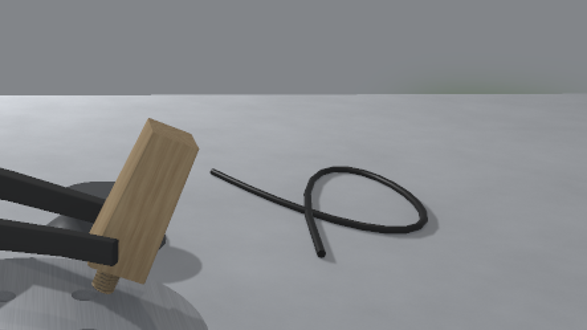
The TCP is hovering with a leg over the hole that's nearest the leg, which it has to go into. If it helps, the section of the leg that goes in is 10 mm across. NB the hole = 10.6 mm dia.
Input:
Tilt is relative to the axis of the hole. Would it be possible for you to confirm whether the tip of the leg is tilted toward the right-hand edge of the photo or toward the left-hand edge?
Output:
It is tilted toward the left-hand edge.
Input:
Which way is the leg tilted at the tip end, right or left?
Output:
Left
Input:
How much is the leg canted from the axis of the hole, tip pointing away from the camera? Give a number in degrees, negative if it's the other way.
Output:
4
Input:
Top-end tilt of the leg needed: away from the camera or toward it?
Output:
The top end needs tilting 4° away from the camera.
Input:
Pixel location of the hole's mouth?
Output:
x=84, y=295
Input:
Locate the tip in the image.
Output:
x=102, y=287
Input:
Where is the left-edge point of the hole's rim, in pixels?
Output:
x=71, y=294
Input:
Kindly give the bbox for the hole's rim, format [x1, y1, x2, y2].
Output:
[71, 289, 97, 300]
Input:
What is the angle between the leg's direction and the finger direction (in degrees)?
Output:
110 deg
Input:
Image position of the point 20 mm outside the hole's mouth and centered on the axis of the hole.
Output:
x=84, y=249
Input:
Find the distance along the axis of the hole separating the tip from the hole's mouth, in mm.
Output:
4 mm
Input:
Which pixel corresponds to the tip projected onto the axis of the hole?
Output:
x=84, y=287
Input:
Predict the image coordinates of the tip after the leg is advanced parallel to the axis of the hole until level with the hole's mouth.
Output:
x=102, y=295
